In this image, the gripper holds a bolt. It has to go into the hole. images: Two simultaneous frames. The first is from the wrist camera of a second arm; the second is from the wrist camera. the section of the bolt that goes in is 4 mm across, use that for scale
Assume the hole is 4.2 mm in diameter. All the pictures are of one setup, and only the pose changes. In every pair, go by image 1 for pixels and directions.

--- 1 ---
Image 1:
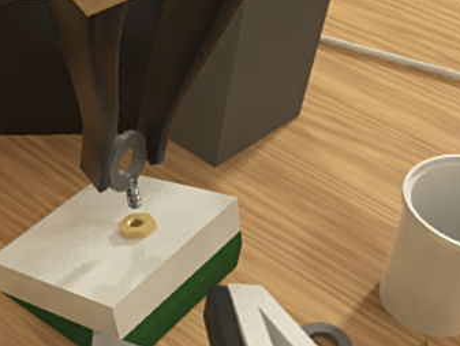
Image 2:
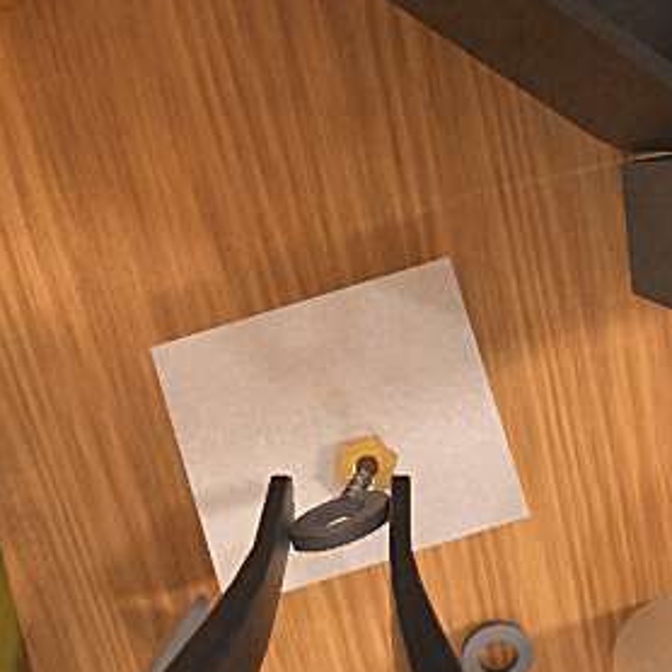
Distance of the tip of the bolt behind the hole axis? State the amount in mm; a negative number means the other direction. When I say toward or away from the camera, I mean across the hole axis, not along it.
-1.8
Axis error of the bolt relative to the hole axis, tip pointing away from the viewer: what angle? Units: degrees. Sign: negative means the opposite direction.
17
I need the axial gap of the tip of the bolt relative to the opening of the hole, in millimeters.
7.0 mm

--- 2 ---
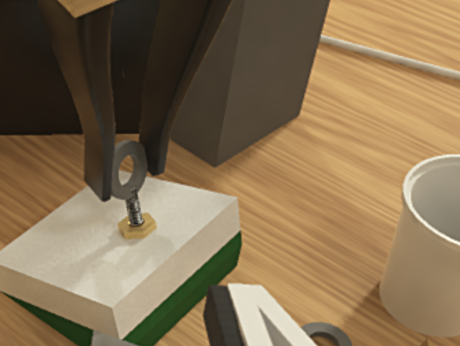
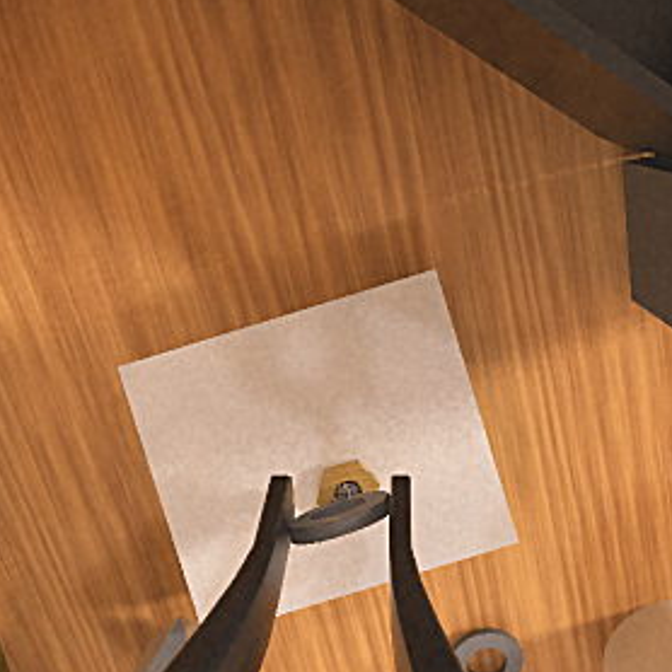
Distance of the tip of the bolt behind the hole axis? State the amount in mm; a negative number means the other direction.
0.0
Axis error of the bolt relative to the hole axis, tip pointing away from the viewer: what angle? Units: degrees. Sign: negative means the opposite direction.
0
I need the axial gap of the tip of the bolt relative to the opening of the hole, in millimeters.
0.1 mm
